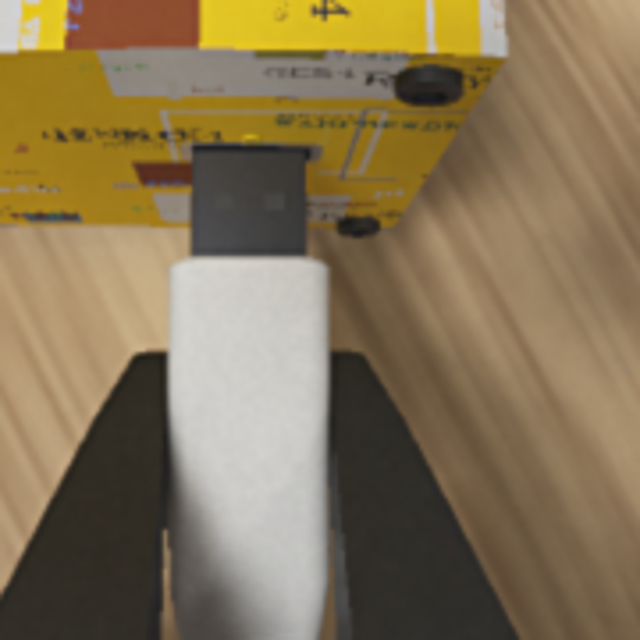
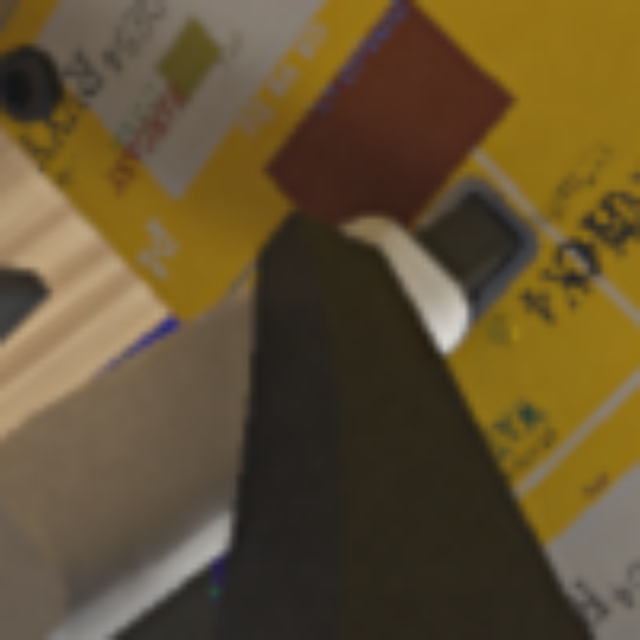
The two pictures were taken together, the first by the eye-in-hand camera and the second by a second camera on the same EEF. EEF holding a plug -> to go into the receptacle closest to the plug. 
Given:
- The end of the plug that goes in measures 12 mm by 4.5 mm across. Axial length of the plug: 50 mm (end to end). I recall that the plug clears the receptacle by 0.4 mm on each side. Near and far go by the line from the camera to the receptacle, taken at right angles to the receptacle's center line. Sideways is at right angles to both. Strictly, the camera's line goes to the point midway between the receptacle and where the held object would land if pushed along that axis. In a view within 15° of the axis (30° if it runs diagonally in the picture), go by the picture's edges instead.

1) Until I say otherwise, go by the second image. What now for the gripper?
It's lined up and straight, so guide it straight in.
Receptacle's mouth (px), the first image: (251, 152)
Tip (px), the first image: (248, 154)
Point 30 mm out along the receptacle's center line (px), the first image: (248, 437)
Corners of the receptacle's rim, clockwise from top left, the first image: (190, 145), (312, 146), (309, 160), (192, 158)
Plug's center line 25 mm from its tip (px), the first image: (248, 390)
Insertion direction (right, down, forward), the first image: [0.01, -0.99, 0.15]
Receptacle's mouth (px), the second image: (447, 274)
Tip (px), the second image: (447, 273)
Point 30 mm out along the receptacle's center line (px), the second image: (202, 441)
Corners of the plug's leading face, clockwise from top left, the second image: (474, 193), (521, 240), (422, 349), (378, 303)
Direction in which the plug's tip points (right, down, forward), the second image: [0.55, -0.29, 0.78]
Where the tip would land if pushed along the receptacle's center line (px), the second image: (449, 272)
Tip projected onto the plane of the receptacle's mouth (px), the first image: (248, 152)

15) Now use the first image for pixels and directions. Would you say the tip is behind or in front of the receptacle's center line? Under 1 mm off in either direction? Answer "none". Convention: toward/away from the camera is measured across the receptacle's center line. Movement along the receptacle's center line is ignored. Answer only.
none
